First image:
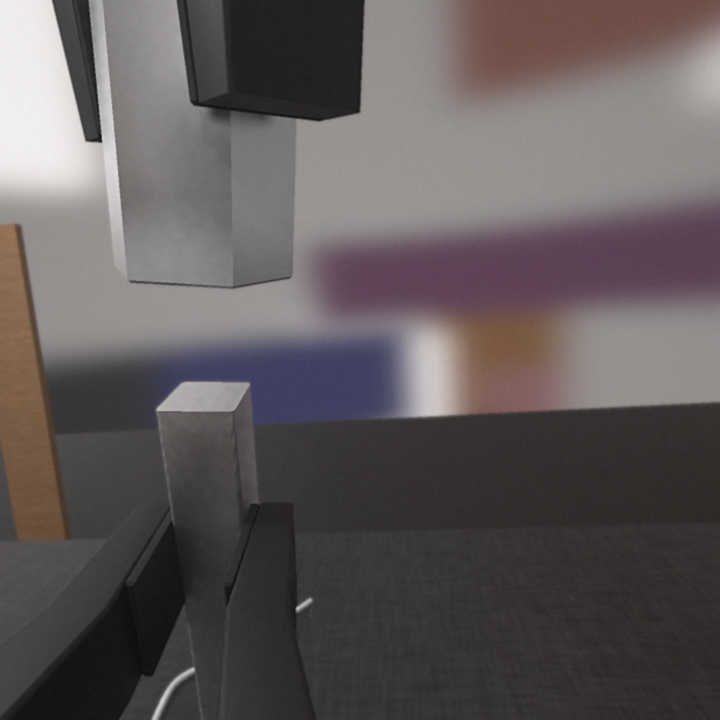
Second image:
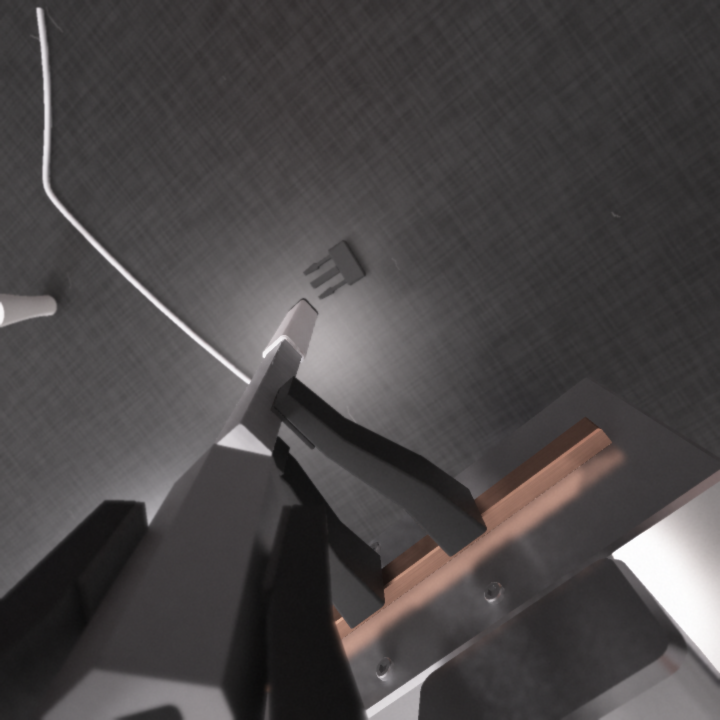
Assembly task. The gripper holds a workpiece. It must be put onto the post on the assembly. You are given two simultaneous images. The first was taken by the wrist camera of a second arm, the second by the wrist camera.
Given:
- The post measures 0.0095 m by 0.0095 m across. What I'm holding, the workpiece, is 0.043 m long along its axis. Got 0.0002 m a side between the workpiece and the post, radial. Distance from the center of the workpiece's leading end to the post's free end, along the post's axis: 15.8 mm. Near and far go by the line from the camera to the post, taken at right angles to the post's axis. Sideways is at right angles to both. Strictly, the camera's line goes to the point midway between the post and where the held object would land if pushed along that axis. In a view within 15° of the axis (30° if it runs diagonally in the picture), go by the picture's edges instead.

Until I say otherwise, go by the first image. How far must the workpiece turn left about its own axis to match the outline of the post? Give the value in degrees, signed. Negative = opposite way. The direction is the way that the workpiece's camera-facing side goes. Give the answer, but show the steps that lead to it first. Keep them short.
Across its leading end, its midline runs from [151, 264] to [265, 283]
Matched to the post, that would run from [128, 268] to [280, 278]
So it's rolled about 27° left
=> -27
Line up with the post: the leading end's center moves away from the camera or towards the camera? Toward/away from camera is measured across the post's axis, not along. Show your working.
The first image: leading end at [204, 273], post at [206, 395]
The second image: leading end at [233, 493], post at [240, 452]
Let g be the gap along the axis, d the offset away from the first image's camera, and s the offset to the right in the first image
s ≈ 1.3 mm
In the first image it looks 14.0 mm out along the axis: 0.93 g + 0.37 d = 14.0
In the second image it looks 1.8 mm across the axis (right is positive): -1.0 d + 0.07 s = 1.8
Solving: g = 15.7 mm, d = -1.7 mm
=> away
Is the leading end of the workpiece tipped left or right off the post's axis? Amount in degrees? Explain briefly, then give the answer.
Leading end at [204, 273]
10 mm back along its center line: [201, 180]
If it were straight, that would be at [195, 180]
The difference has a component of 5.8 px right
At about 9.68 px/mm, that's 5.8 / 9.68 = 0.6 mm
Its back end leans asin(0.6 / 10) = 3° that way, so its leading end points left
=> left, 3 deg
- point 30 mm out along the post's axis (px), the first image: [179, 139]
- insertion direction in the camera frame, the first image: [0.00, 0.95, 0.32]
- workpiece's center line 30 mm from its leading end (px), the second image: [184, 632]
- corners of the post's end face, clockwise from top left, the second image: [208, 451], [240, 423], [273, 453], [241, 481]
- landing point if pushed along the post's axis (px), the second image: [250, 451]
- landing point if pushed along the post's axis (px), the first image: [217, 399]
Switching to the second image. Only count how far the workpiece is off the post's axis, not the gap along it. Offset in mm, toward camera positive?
1.1 mm
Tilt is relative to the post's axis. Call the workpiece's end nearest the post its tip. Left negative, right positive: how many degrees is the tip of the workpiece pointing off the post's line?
-2°
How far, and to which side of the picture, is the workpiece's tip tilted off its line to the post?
2° to the left
